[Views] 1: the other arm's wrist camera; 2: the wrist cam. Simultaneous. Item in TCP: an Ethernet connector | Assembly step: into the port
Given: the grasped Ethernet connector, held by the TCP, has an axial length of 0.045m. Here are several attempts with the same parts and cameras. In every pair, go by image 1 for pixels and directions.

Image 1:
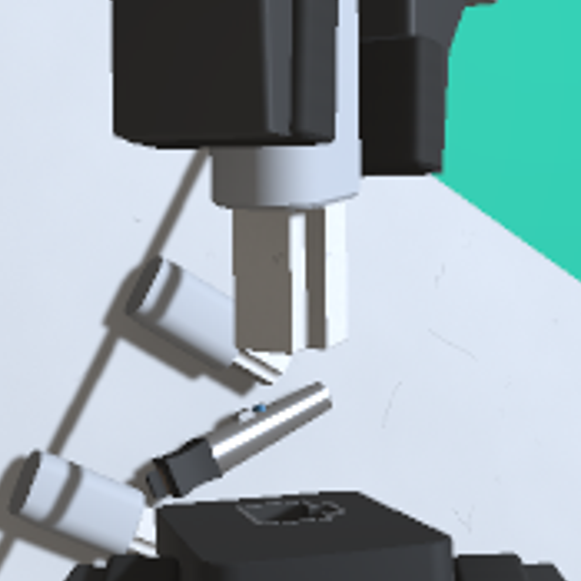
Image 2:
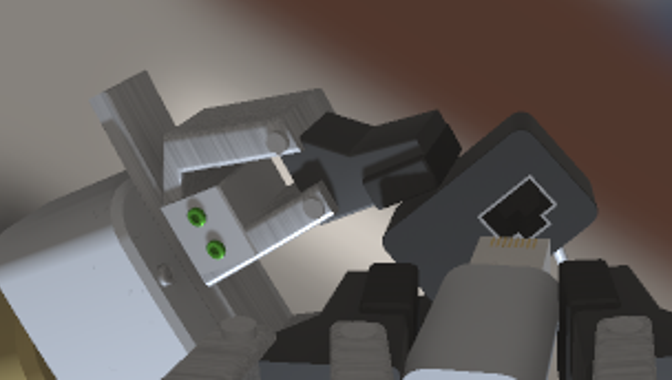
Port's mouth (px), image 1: [282, 512]
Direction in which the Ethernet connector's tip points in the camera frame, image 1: [0.01, 1.00, -0.06]

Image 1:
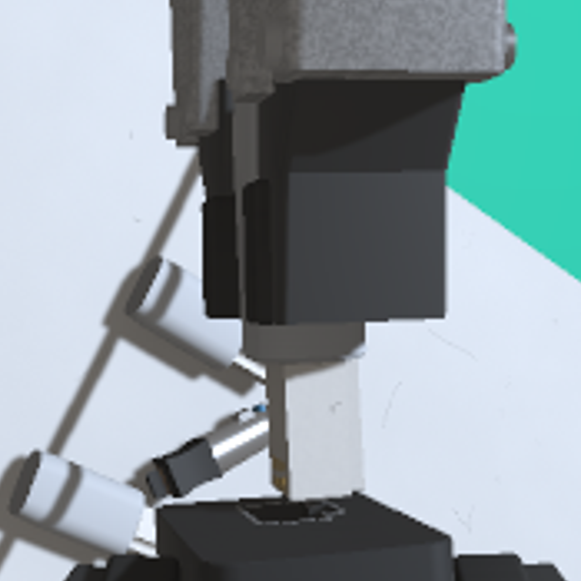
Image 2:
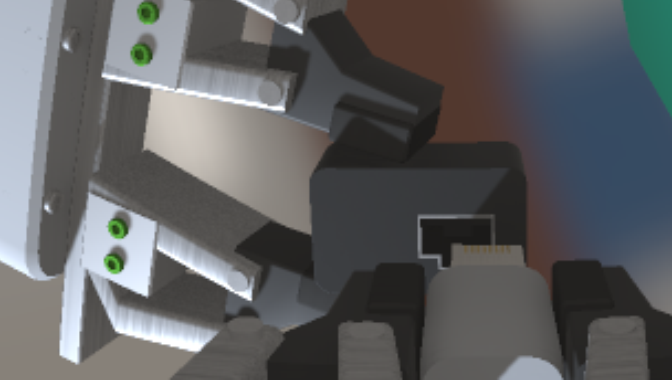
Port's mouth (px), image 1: [282, 512]
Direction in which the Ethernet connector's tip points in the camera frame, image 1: [0.05, 0.97, -0.22]

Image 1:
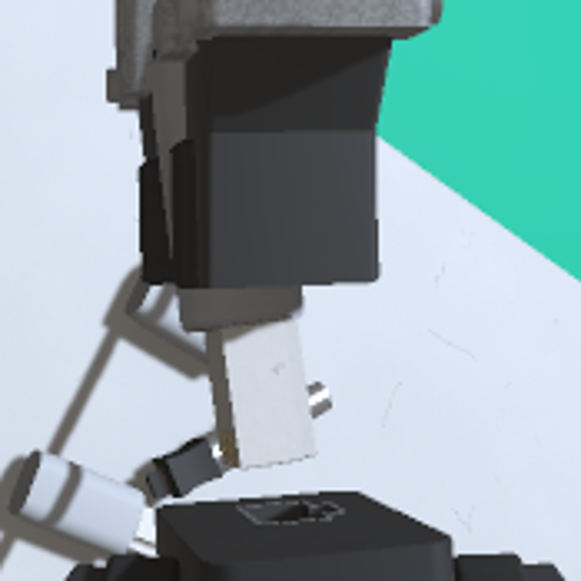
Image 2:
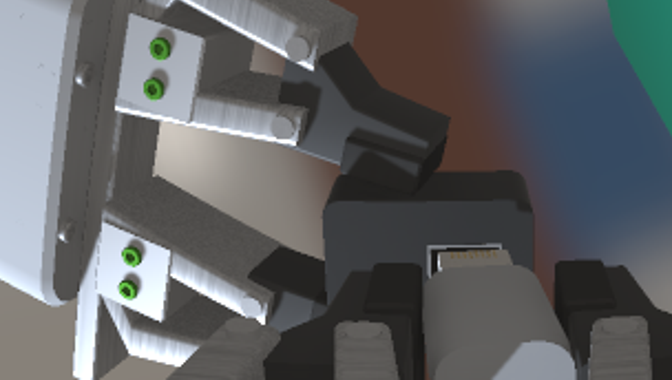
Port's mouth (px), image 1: [282, 512]
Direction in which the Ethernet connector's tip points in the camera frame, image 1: [0.14, 0.95, -0.27]
